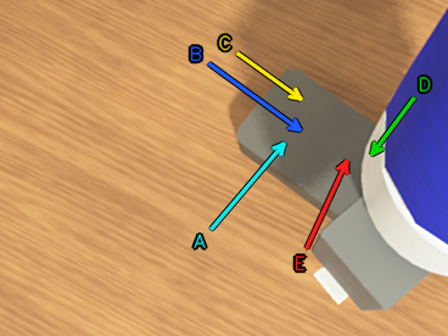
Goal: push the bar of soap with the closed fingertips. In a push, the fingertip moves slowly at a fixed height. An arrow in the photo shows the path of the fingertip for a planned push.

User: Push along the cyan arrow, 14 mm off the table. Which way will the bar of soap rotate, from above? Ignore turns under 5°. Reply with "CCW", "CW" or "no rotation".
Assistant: CW
